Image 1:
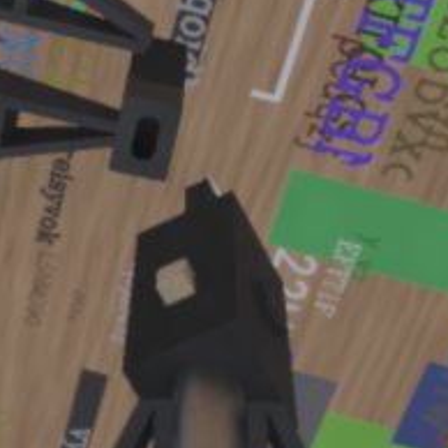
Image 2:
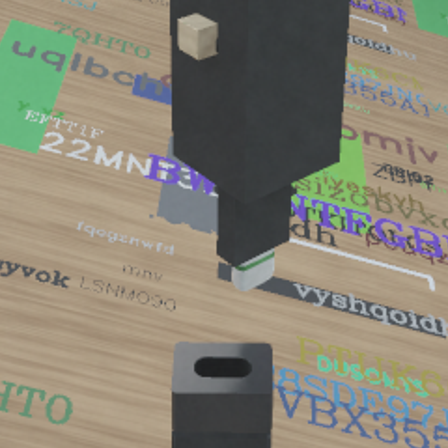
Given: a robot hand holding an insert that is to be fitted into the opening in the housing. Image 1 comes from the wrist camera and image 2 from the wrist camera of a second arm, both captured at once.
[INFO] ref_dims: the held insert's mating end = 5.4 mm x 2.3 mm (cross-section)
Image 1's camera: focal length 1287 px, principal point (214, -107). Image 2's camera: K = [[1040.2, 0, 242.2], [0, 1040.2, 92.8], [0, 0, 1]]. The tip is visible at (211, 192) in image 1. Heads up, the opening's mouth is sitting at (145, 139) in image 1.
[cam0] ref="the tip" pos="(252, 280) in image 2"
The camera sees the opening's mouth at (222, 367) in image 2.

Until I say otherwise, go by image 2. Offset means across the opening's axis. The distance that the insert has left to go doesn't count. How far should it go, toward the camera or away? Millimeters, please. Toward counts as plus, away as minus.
+10 mm
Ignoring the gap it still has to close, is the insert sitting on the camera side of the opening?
No
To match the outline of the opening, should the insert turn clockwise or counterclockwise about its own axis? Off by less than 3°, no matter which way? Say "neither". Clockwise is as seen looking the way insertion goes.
Clockwise
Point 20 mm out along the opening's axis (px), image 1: (134, 212)
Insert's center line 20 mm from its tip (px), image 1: (210, 274)
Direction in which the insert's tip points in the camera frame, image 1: [0.00, -0.24, 0.97]
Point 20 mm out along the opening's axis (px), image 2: (225, 217)
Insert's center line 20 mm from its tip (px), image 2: (256, 131)
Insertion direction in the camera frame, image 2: [-0.02, 0.88, 0.47]
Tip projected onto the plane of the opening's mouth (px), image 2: (251, 309)
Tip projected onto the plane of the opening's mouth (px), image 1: (211, 176)
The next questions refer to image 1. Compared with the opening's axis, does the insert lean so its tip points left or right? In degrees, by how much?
1° left
